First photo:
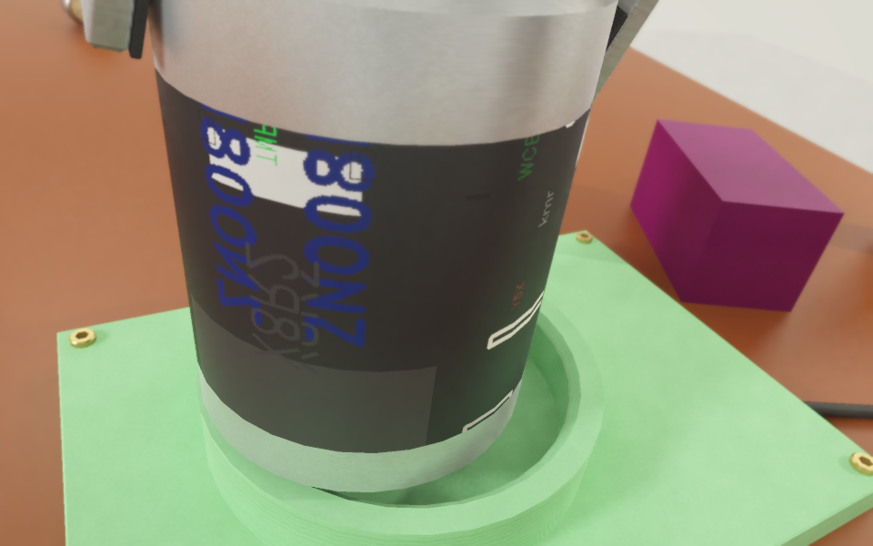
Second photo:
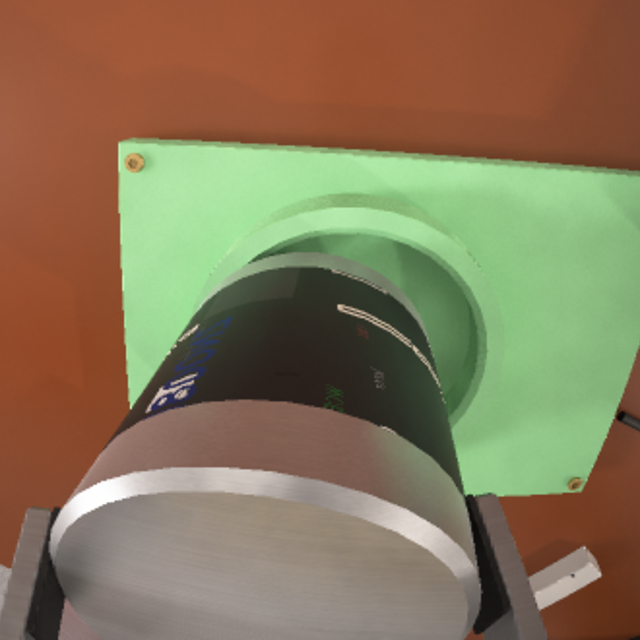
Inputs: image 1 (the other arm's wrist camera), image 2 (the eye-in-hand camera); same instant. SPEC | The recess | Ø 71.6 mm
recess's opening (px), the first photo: (406, 354)
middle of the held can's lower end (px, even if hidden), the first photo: (364, 366)
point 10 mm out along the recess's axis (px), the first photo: (410, 318)
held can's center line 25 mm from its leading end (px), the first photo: (370, 268)
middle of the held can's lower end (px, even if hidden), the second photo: (307, 364)
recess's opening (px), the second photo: (344, 365)
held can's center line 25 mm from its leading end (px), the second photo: (297, 420)
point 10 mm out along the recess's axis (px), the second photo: (343, 386)
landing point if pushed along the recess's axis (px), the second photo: (307, 363)
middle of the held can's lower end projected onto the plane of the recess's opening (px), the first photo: (364, 367)
